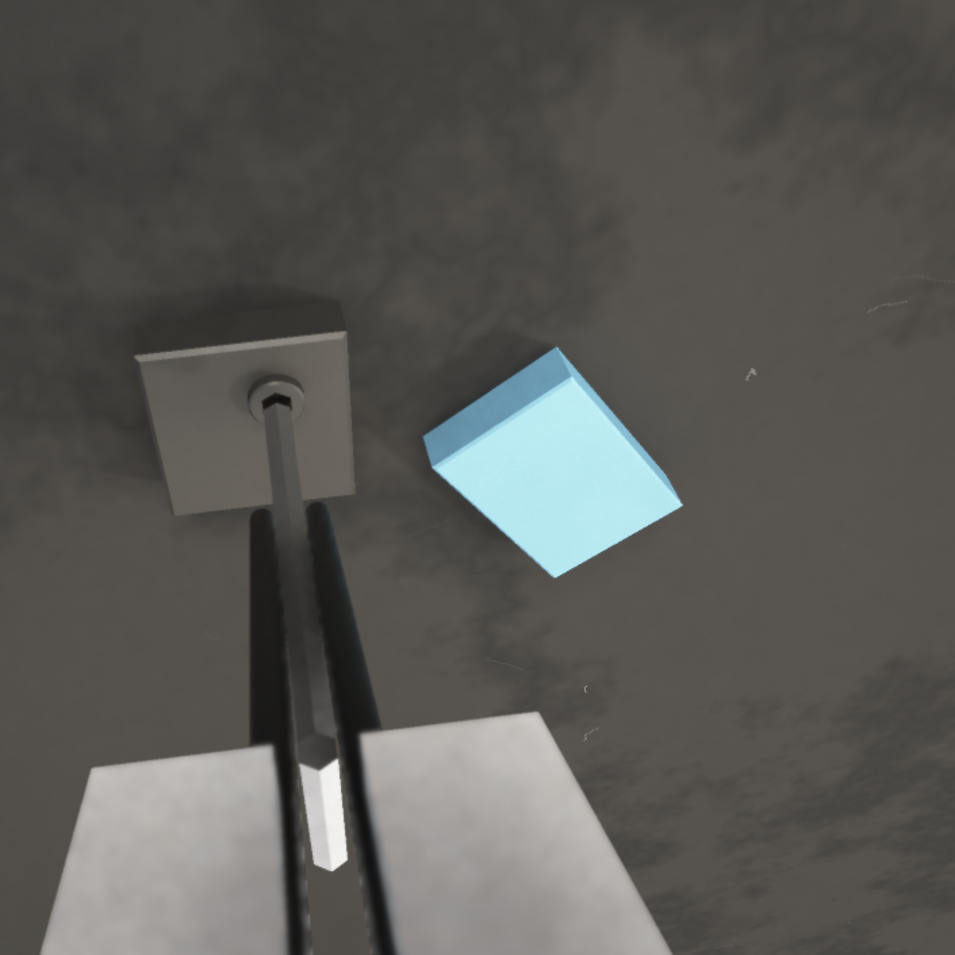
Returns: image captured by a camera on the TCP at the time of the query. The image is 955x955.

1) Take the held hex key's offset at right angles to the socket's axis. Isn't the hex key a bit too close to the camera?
Yes
